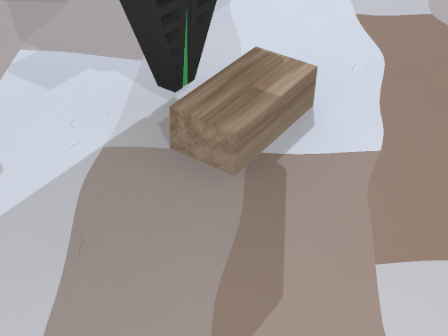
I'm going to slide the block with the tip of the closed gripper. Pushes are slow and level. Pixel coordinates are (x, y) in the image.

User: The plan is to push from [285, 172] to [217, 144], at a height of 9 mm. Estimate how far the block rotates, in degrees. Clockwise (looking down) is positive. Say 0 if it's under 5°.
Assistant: 18
